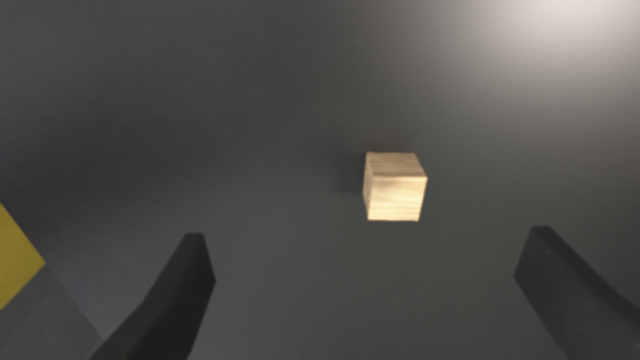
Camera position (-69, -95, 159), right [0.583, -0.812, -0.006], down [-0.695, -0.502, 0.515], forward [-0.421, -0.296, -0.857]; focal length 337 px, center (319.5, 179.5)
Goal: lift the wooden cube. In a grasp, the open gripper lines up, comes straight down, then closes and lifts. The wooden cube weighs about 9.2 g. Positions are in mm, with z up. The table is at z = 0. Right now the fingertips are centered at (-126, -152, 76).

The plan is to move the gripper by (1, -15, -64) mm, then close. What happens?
It's held firmly, and lifts cleanly.

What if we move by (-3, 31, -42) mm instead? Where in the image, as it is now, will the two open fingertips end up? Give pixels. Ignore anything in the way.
(167, 160) and (415, 154)

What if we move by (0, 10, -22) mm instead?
(203, 206) and (474, 200)

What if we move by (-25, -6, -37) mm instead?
(220, 239) and (442, 235)

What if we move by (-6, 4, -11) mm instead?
(201, 243) and (484, 238)
